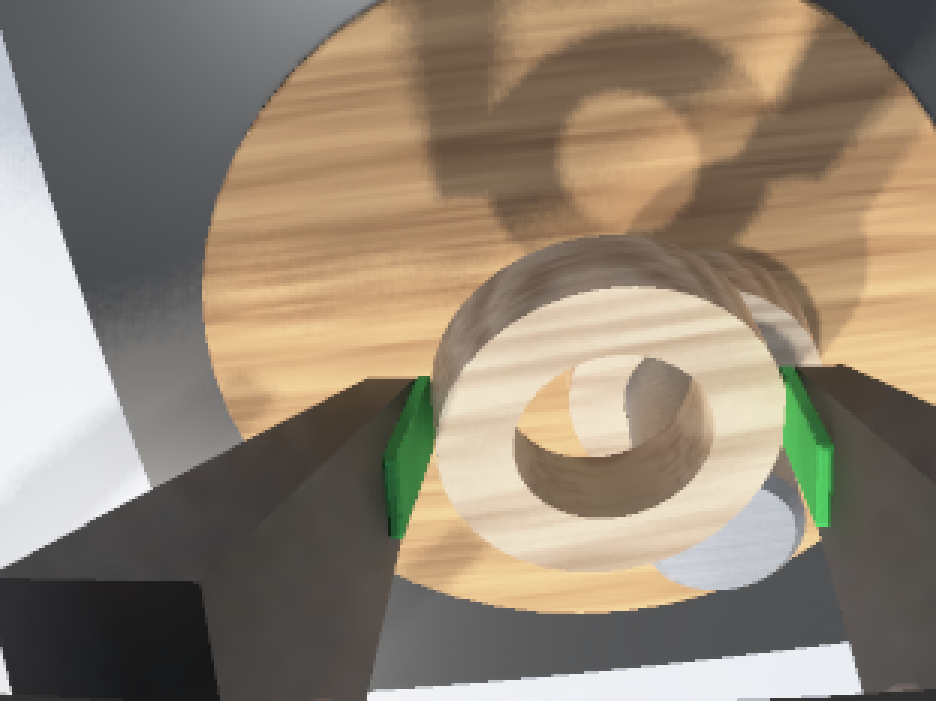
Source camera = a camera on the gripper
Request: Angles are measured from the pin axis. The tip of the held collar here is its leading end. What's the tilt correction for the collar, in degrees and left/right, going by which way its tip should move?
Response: 6° right
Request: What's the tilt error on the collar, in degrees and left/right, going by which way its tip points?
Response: 6° left
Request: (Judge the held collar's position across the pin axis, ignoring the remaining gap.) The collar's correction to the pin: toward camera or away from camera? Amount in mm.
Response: Away from camera, 34.9 mm.
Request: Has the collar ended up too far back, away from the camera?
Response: No
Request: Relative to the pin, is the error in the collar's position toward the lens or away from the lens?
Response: Toward the lens
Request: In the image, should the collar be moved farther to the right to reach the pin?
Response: Yes
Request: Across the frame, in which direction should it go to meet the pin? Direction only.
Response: right
